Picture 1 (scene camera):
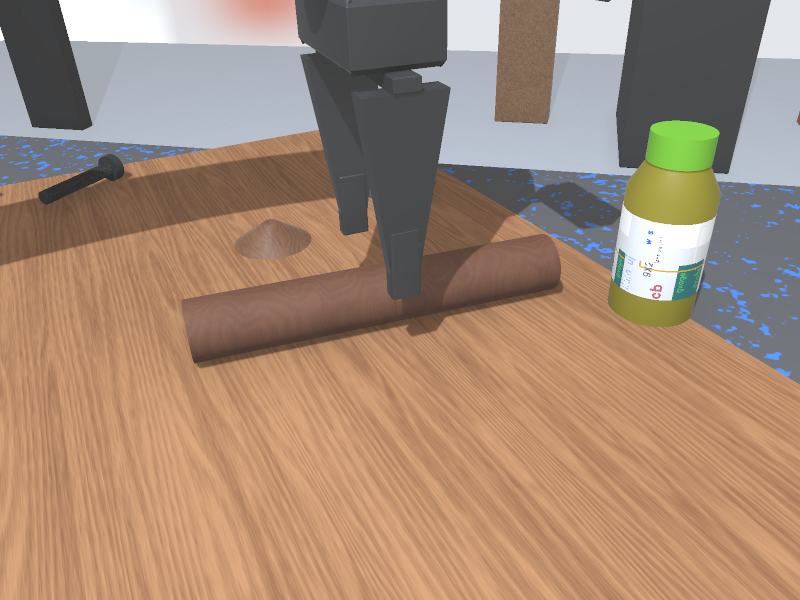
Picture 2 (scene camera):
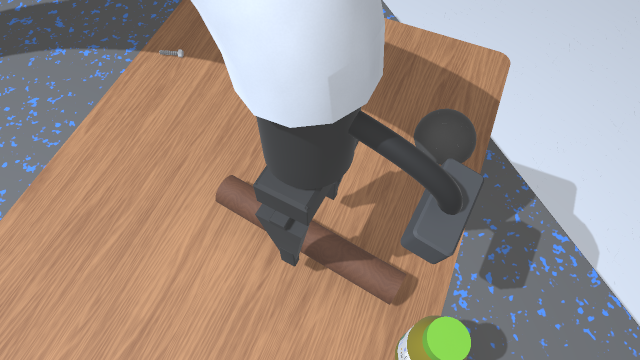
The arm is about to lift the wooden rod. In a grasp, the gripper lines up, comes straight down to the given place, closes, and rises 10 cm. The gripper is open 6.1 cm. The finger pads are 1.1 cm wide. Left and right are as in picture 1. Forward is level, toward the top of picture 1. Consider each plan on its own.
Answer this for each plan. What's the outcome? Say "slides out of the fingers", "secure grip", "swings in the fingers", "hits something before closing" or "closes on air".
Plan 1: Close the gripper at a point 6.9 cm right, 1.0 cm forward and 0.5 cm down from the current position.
slides out of the fingers
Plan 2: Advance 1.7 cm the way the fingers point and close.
secure grip
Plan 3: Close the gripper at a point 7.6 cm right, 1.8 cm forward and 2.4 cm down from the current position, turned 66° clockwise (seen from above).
hits something before closing
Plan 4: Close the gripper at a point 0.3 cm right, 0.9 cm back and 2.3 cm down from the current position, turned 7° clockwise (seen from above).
secure grip
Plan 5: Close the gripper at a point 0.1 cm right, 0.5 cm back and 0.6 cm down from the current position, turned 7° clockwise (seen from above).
slides out of the fingers
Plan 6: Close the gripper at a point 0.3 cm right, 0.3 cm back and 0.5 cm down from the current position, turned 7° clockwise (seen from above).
slides out of the fingers
